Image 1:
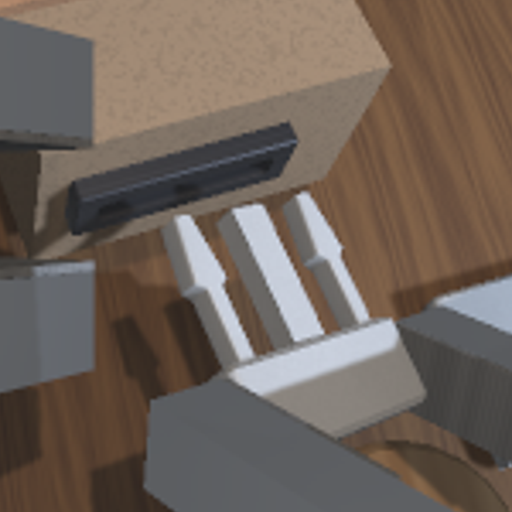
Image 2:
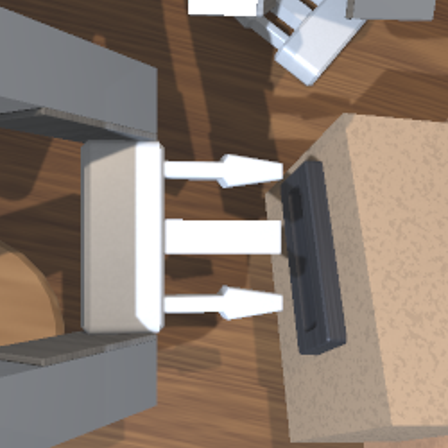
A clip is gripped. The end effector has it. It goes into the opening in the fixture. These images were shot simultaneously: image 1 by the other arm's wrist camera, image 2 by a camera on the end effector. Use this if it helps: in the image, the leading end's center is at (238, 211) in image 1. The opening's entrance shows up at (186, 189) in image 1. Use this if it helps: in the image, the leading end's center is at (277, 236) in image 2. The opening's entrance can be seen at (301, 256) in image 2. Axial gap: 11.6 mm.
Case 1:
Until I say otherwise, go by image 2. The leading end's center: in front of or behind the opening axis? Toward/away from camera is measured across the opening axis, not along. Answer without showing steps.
In front

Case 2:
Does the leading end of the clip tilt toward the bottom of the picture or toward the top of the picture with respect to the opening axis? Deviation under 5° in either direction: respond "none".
none

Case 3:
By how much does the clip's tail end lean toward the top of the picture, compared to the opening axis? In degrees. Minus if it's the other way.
-3

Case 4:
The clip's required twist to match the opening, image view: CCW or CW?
CCW

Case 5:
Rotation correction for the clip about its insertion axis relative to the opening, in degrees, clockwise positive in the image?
-21

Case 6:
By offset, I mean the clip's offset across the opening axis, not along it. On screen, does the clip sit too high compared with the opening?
Yes

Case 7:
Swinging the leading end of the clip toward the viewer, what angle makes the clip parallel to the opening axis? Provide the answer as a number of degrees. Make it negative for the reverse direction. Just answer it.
-1
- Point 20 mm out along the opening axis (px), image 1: (232, 295)
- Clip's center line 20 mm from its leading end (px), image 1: (293, 328)
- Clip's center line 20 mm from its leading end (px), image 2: (176, 236)
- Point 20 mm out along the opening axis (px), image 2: (212, 251)
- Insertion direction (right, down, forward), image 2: [0.98, 0.05, 0.19]
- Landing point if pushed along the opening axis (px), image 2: (333, 240)
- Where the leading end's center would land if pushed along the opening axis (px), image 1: (209, 147)
